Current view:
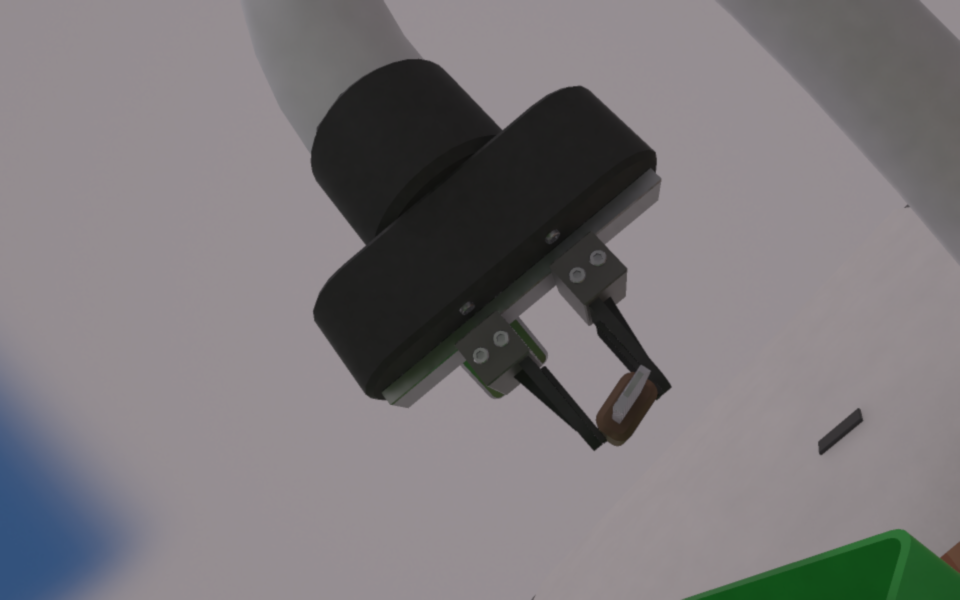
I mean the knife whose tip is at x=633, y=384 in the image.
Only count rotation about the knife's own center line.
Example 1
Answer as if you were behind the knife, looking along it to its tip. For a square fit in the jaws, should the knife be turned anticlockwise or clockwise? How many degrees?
16.2° anticlockwise
